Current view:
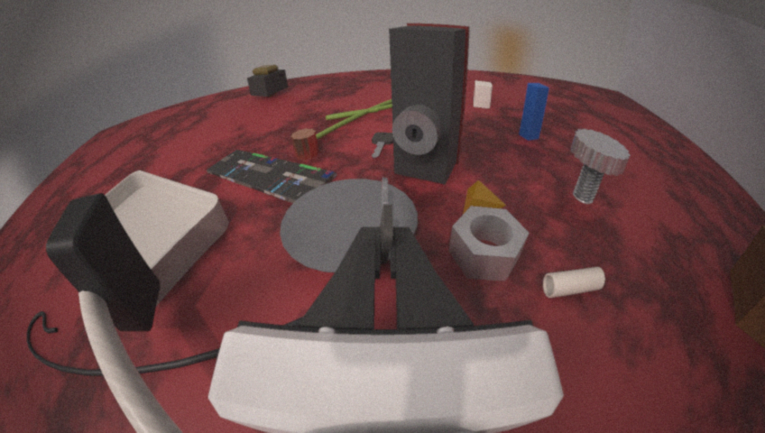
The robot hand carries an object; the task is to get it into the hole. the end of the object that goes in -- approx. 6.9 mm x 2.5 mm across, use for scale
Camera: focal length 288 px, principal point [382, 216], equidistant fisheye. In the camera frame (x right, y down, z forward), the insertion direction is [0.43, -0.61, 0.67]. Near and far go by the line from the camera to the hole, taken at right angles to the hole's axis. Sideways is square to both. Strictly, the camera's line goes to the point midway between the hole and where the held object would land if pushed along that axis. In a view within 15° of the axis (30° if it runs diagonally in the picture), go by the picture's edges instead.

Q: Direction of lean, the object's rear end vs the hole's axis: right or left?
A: Right

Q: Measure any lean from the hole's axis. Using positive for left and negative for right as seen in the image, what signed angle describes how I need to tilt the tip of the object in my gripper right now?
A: -22°

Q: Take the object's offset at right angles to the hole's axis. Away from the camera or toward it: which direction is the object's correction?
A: Toward the camera.

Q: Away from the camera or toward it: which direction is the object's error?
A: Away from the camera.

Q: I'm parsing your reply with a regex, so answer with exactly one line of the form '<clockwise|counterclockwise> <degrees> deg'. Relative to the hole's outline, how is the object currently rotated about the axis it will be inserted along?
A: clockwise 10 deg

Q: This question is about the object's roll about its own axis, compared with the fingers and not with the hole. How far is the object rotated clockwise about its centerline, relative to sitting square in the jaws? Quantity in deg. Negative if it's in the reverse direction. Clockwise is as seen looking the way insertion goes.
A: 7
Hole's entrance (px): [414, 133]
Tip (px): [384, 178]
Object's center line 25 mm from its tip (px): [384, 208]
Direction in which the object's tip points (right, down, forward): [0.00, -0.68, 0.73]
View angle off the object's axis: 35°
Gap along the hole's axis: 46.7 mm
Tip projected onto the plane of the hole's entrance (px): [413, 143]
